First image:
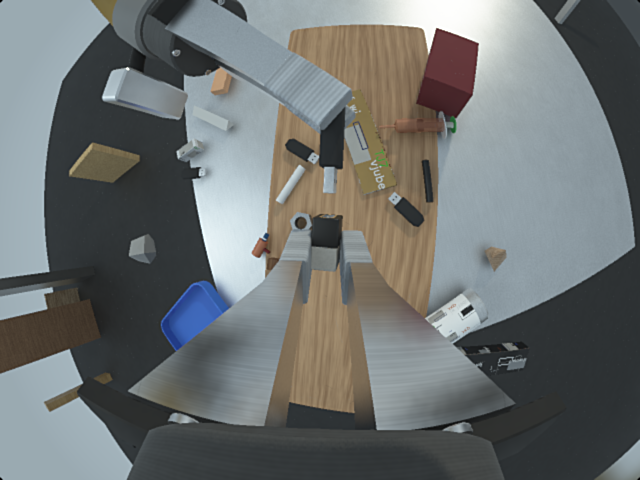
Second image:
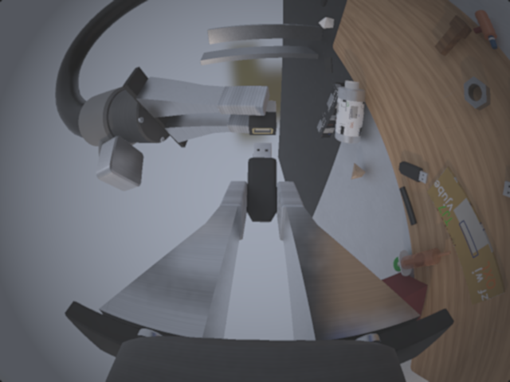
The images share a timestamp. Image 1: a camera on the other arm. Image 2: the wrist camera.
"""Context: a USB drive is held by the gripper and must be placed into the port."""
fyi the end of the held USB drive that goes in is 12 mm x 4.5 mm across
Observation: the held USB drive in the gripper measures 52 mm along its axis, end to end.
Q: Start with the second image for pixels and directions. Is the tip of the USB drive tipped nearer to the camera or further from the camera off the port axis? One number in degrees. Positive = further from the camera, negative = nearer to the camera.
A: 0
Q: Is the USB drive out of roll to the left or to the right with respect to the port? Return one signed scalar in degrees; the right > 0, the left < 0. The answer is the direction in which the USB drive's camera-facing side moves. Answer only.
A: 0
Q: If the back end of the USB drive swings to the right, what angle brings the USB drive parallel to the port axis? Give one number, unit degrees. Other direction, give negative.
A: 0
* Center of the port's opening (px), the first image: [328, 216]
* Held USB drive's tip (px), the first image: [330, 193]
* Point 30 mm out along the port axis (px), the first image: [332, 152]
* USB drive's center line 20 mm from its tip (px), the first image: [332, 151]
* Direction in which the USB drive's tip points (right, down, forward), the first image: [-0.05, 0.98, 0.20]
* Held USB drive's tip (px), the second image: [262, 144]
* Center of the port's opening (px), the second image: [262, 131]
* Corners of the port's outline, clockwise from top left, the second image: [253, 129], [271, 129], [271, 133], [253, 132]
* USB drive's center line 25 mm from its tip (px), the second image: [262, 179]
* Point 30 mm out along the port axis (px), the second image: [262, 170]
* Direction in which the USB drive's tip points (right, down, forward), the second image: [0.02, -0.96, 0.27]
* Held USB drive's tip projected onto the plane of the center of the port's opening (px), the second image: [262, 131]
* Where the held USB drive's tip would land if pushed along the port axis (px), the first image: [328, 216]
